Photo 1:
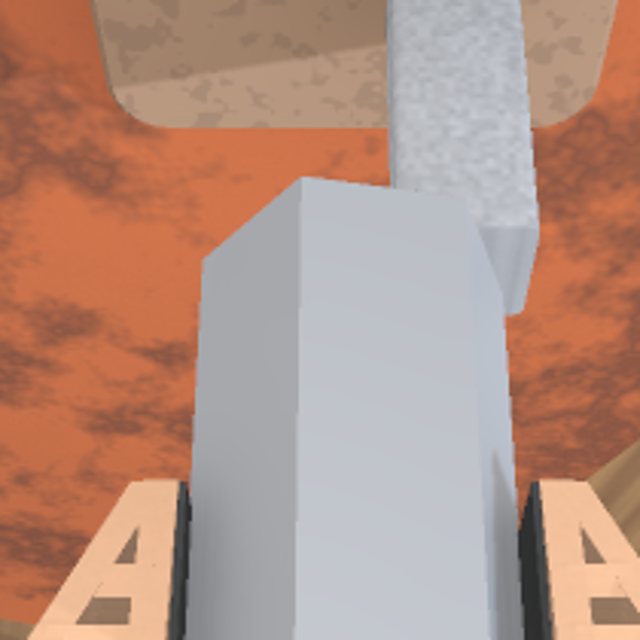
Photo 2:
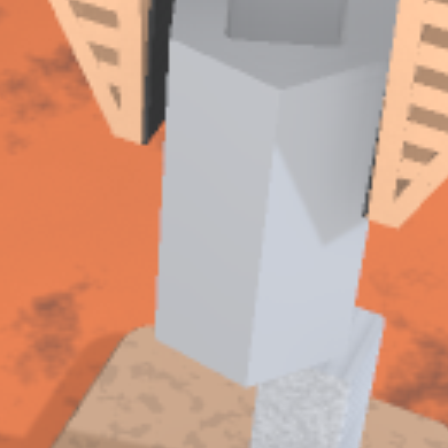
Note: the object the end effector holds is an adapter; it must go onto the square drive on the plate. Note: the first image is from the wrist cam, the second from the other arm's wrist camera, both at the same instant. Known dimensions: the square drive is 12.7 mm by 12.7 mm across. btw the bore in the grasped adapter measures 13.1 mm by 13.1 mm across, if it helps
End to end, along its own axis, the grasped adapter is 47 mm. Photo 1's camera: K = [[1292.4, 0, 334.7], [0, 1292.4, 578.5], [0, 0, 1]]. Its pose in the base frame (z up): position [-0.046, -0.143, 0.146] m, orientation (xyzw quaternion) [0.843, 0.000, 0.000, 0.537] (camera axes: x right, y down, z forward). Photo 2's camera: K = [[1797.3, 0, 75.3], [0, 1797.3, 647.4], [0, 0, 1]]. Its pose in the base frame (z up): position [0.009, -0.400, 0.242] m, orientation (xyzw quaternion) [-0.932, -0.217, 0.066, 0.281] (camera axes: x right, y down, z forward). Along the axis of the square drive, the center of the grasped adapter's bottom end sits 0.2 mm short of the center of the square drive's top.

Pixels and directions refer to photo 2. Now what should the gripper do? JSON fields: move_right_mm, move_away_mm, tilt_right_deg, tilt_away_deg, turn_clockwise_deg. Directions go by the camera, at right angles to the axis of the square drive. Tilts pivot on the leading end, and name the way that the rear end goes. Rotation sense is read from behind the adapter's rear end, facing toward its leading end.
{"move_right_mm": 9.6, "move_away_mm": -2.8, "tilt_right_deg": 0, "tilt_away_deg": 0, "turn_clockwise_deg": 19}
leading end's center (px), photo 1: [355, 275]
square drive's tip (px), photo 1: [463, 273]
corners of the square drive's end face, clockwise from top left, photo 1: [397, 227], [541, 227], [522, 314], [392, 314]
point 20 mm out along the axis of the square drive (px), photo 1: [472, 459]
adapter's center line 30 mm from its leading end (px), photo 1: [358, 566]
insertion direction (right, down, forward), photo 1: [0.00, -0.91, 0.42]
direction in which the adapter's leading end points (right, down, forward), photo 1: [0.00, -0.91, 0.42]
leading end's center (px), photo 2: [252, 308]
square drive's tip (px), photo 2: [323, 333]
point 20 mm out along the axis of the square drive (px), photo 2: [342, 217]
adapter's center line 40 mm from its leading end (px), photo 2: [281, 56]
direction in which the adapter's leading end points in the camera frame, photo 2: [0.00, 0.55, 0.83]
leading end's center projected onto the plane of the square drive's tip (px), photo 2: [252, 309]
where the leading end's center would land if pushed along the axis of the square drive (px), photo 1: [355, 274]
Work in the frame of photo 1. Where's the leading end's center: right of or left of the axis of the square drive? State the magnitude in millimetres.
left, 10 mm
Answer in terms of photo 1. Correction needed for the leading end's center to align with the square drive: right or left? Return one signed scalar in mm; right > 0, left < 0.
+10
